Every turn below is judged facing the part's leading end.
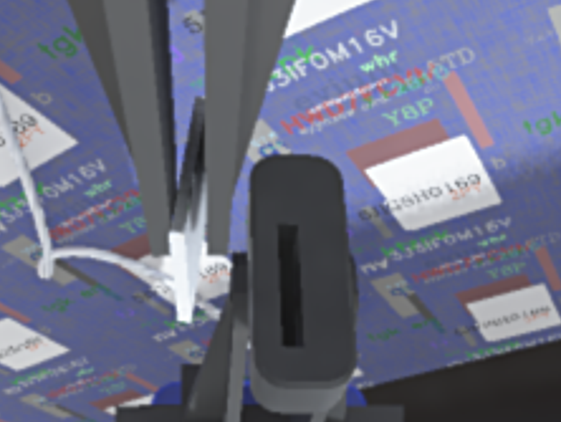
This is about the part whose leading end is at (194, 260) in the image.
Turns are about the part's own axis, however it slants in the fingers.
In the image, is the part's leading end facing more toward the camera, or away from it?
away

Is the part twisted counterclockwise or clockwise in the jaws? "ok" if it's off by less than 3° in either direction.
counterclockwise
